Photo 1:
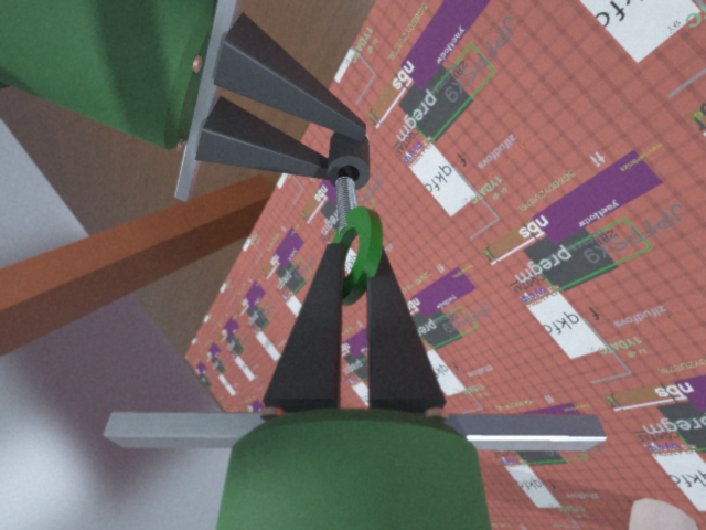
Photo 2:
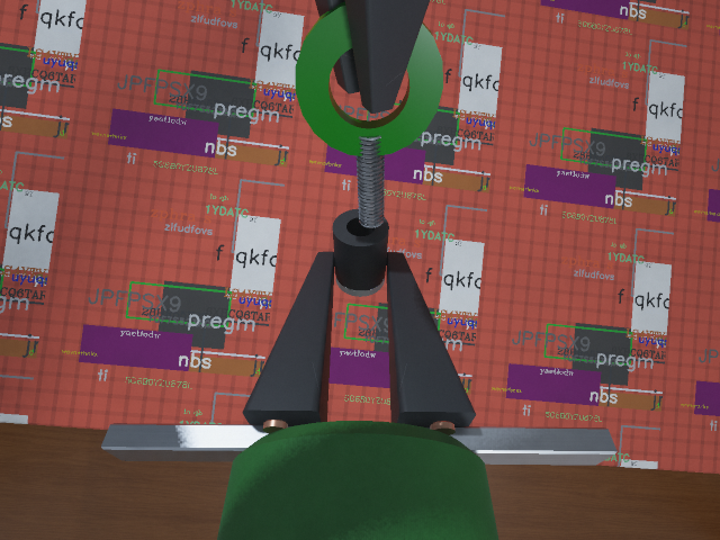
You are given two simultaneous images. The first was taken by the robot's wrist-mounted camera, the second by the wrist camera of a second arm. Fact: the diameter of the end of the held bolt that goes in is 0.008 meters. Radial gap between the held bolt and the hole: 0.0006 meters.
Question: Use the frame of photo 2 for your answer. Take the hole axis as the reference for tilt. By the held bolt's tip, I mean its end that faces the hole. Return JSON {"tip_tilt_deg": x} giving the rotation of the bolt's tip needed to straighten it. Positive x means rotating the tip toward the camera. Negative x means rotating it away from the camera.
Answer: {"tip_tilt_deg": -3.7}

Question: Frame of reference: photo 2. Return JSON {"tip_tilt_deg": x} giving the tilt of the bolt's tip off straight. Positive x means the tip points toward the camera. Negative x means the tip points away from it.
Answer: {"tip_tilt_deg": 3.7}

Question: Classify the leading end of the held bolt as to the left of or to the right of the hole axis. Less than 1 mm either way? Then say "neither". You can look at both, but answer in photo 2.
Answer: Right

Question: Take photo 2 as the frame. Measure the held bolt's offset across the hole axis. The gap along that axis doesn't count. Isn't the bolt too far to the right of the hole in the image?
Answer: Yes
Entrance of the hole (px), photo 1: (348, 174)
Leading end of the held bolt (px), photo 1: (344, 183)
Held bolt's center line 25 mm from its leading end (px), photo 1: (348, 225)
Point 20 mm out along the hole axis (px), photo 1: (348, 206)
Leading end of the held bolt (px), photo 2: (371, 221)
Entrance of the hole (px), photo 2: (360, 226)
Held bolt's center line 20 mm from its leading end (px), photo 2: (370, 163)
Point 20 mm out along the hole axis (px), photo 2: (361, 172)
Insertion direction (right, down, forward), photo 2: [0.00, 0.67, 0.74]
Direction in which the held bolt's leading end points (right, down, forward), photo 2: [0.04, 0.72, 0.70]
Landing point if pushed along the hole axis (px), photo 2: (371, 226)
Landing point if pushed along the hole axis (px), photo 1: (345, 179)

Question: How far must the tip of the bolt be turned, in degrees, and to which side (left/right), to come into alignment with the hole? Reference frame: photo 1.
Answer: 4.4 degrees, right

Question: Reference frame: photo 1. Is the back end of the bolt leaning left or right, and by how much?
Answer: Right, 4.4°
